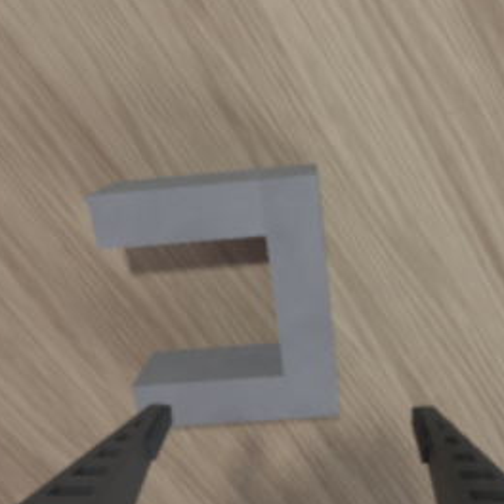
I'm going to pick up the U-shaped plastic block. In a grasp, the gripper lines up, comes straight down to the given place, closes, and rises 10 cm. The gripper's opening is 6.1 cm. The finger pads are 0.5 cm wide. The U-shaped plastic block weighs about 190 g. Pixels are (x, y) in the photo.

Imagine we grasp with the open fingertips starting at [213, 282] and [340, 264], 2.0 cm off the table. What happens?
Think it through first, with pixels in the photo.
Way in: clear.
The fingers overlap it by 1.2 cm from their tips.
Width at the pads: 2.4 cm
Once gripped, the pads press on it head-on.
Weight: about 190 g
Center of mass: [247, 296], 3.1 cm horizontally from the middle of where it's gripped
The pads can hold that.
Answer: It's held firmly, and lifts cleanly.
